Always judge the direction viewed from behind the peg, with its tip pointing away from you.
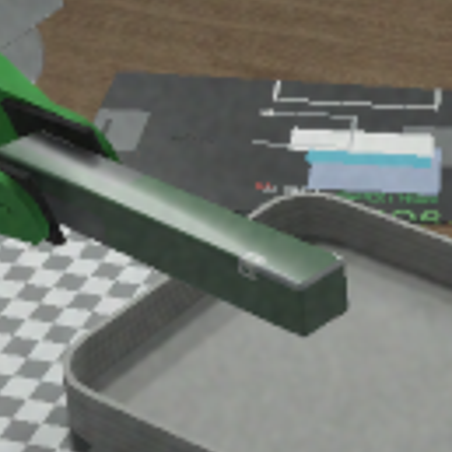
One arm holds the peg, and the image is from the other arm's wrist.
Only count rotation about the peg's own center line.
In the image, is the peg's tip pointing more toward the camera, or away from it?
Toward
